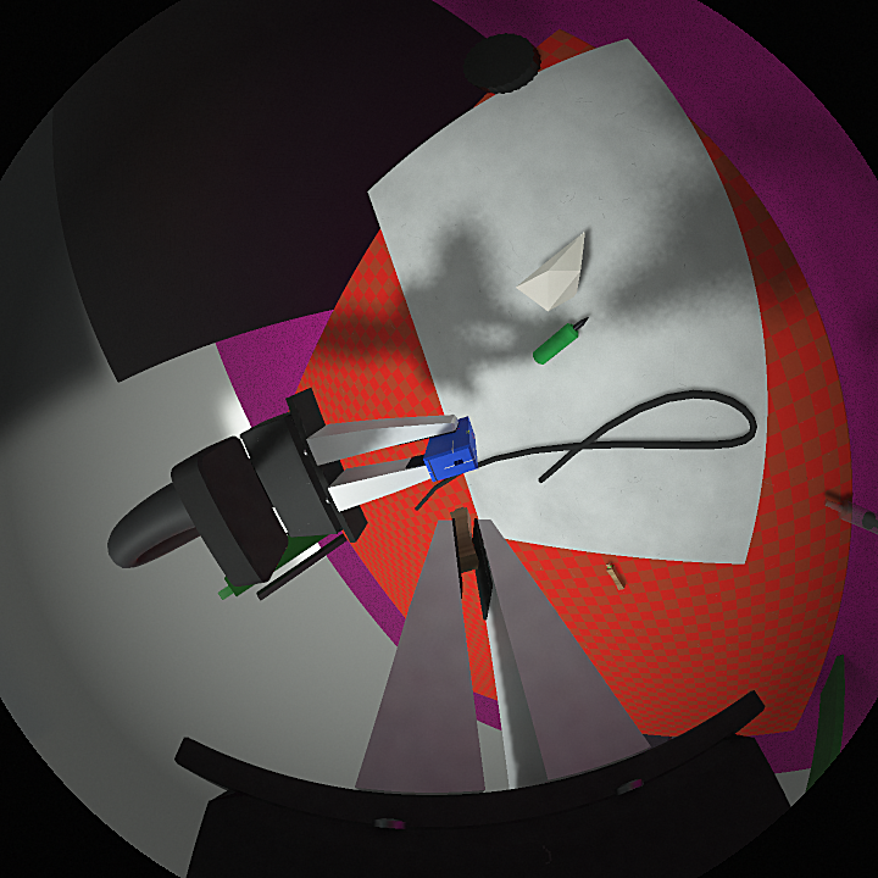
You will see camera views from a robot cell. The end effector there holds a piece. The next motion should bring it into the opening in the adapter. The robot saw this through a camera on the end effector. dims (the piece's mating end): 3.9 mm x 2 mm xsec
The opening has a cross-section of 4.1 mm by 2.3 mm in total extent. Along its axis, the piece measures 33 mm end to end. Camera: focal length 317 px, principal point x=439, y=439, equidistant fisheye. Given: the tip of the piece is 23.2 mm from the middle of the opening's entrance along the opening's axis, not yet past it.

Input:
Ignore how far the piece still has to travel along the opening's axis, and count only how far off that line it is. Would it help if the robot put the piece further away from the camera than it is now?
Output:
No
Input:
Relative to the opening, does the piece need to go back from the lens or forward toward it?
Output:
Forward toward the lens, 10.6 mm.
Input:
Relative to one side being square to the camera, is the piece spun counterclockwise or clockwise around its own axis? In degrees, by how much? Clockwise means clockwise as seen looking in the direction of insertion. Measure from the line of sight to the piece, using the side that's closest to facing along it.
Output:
Hard to tell from this view: somewhere between 0° and 36° counterclockwise. A closer look or another angle would help.
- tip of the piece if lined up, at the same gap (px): x=457, y=486
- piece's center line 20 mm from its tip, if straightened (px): x=458, y=540
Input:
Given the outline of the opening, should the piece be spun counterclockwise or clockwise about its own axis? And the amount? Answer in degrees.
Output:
Hard to tell from this view: somewhere between 28° clockwise and 9° counterclockwise. I'd look again from closer, or from another side.
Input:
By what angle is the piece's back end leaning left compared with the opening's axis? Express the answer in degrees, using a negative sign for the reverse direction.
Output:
-5
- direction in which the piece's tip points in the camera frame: [-0.02, -0.30, 0.95]
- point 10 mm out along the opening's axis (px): x=458, y=471
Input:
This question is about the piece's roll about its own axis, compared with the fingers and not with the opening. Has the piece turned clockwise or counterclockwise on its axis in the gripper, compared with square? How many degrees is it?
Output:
Can't tell exactly from this view: probably between 3° counterclockwise and 40° counterclockwise. A closer look or another angle would help.
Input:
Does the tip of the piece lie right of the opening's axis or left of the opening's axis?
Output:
right
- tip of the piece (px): x=459, y=510
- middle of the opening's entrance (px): x=458, y=462
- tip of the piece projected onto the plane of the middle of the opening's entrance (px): x=460, y=483
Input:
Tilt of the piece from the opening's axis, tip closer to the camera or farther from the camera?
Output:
farther
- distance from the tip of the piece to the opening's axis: 10.6 mm
